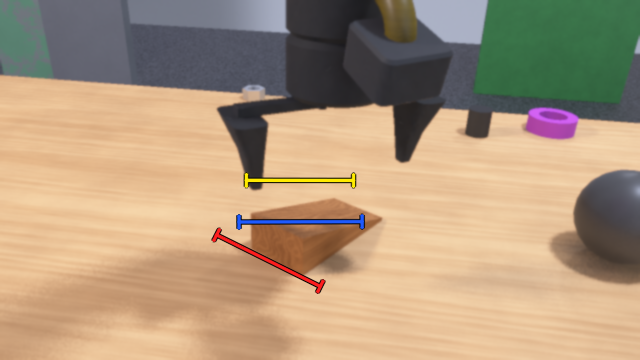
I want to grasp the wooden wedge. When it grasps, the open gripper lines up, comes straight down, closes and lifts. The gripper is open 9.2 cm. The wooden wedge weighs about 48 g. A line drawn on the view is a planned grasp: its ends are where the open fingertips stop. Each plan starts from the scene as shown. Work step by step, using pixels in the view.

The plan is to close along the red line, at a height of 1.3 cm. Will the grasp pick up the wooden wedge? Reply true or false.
Open fingertips: (216, 234) and (320, 286)
Way in: clear.
Between the pads: nothing. They close 1.0 cm to the side of it.
Answer: false

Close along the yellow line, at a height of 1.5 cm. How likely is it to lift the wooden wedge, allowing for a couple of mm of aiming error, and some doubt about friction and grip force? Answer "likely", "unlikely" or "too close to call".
Open fingertips: (246, 180) and (353, 180)
Way in: clear.
Between the pads: nothing. They close 3.8 cm to the side of it.
Answer: unlikely
